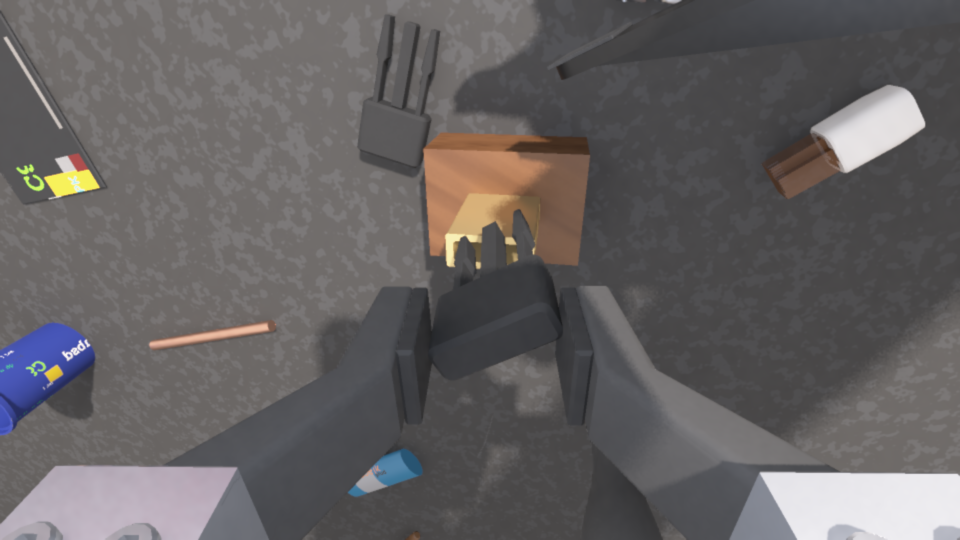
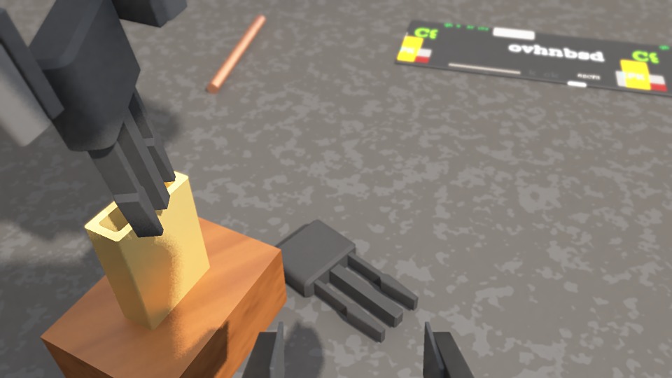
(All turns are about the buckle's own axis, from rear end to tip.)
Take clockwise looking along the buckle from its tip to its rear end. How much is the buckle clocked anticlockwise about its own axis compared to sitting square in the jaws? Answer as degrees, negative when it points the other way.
-27.9
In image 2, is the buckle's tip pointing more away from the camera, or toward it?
away
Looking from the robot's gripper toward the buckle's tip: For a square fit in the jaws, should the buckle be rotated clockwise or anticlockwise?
clockwise
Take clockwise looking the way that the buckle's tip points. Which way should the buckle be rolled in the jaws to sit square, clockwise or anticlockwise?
clockwise
